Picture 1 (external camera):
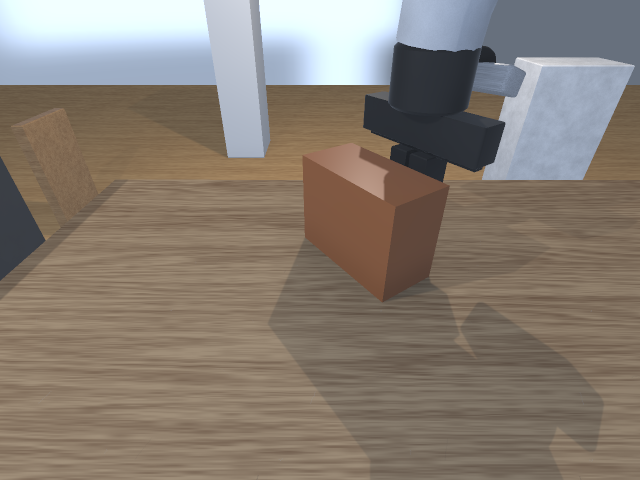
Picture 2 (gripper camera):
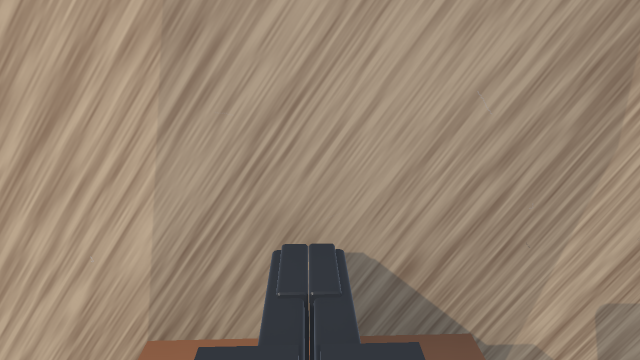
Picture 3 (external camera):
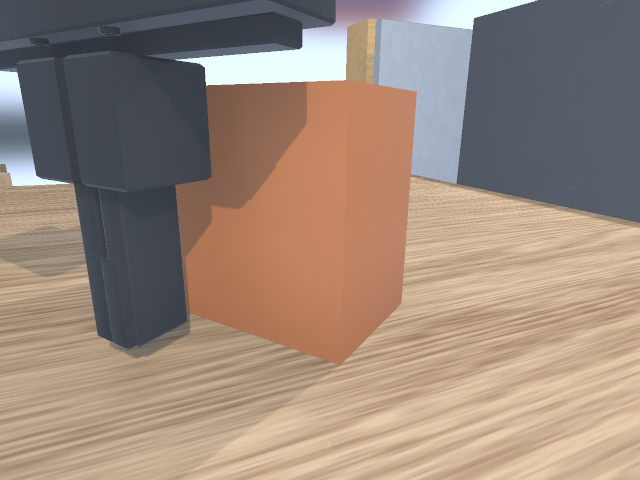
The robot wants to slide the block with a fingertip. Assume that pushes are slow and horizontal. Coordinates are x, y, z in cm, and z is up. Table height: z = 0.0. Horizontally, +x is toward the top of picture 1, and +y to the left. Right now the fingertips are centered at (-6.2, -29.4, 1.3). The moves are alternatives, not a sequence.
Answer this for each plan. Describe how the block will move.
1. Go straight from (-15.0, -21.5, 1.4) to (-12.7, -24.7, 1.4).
It slides, and turns counterclockwise by about 10° (seen from above).
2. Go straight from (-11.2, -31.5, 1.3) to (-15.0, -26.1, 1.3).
It slides, and turns clockwise by about 40° (seen from above).
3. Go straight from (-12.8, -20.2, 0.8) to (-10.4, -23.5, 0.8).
It slides along with almost no turn.
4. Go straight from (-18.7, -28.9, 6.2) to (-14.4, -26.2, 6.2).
It slides along with almost no turn.
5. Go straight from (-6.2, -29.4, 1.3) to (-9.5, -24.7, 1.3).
It slides along with almost no turn.
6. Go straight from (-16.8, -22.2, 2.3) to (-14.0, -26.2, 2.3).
It slides, and turns counterclockwise by about 25° (seen from above).
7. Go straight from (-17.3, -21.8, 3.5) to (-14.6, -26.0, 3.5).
It slides, and turns counterclockwise by about 25° (seen from above).
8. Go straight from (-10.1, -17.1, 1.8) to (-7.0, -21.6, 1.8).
It slides, and turns clockwise by about 30° (seen from above).
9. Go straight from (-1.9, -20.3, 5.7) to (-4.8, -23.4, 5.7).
It slides, and turns clockwise by about 10° (seen from above).
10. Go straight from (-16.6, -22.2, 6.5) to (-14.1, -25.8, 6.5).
It slides, and turns counterclockwise by about 20° (seen from above).
